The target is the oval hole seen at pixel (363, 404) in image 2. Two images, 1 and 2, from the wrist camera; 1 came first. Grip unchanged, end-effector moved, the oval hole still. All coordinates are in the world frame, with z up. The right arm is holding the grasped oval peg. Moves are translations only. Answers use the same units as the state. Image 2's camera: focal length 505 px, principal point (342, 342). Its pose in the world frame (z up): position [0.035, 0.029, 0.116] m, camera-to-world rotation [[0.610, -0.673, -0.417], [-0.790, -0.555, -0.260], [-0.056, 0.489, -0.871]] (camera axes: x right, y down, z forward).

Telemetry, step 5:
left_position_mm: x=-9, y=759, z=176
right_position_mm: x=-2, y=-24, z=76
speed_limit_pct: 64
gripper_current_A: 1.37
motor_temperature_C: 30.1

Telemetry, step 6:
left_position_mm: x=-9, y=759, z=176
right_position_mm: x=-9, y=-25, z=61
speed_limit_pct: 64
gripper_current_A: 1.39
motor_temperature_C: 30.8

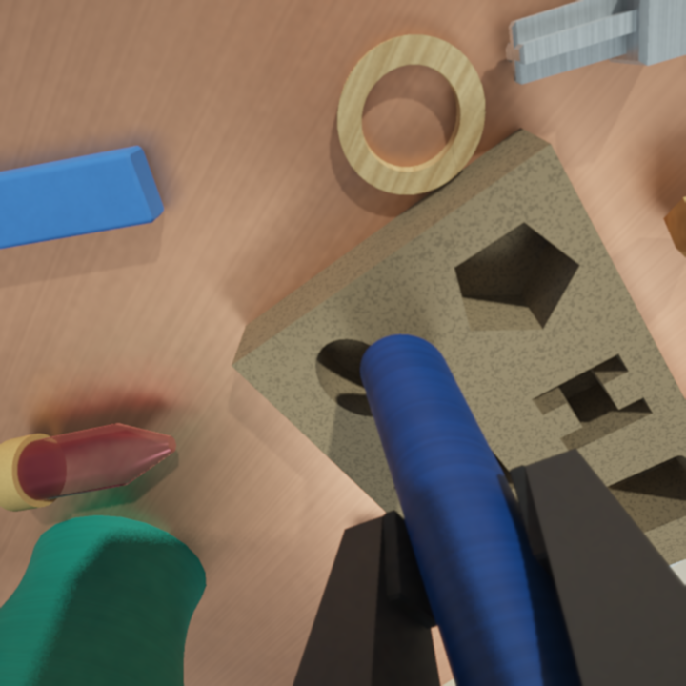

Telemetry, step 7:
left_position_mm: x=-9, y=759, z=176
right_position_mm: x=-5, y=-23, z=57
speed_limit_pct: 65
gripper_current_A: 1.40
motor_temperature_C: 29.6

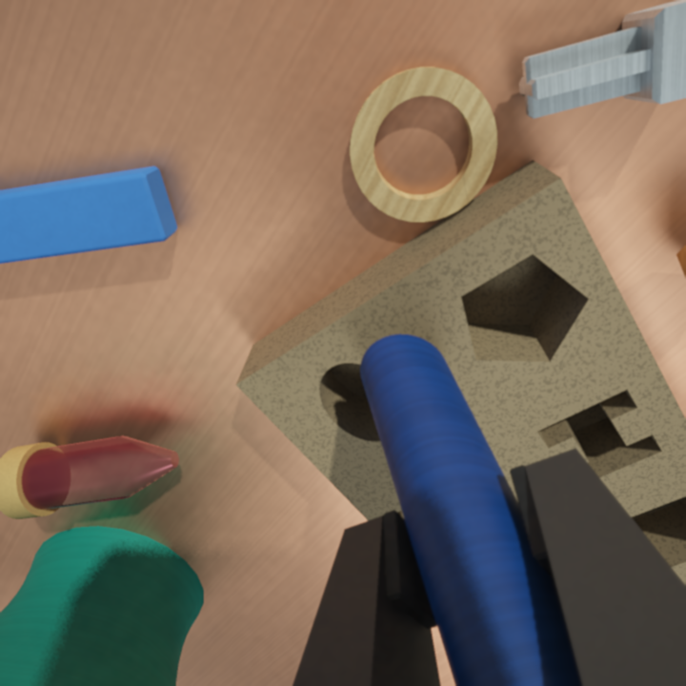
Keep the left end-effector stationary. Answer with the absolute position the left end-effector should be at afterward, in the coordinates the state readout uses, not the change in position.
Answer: x=-9, y=759, z=176

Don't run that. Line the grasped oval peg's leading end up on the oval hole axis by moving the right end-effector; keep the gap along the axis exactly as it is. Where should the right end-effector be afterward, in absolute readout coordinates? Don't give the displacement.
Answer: x=-20, y=-24, z=57
